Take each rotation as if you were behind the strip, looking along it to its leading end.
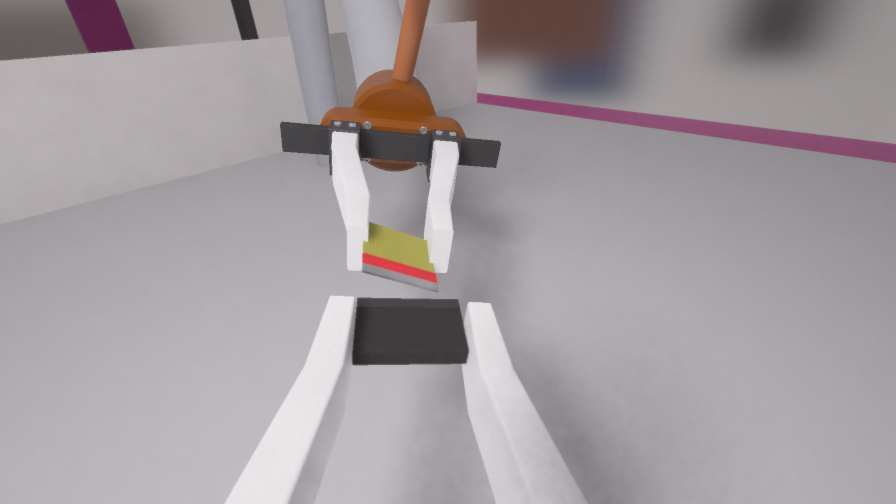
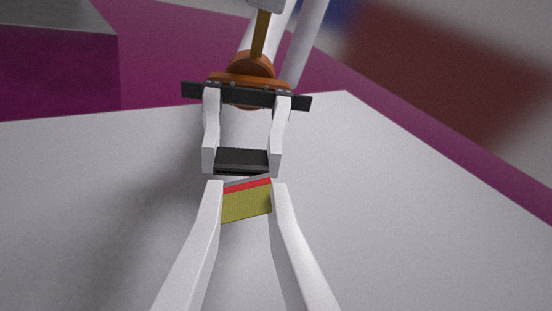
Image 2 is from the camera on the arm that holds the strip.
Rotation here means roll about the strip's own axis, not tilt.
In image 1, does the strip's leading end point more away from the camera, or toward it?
Toward

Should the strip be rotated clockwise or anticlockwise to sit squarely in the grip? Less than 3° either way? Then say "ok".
Clockwise
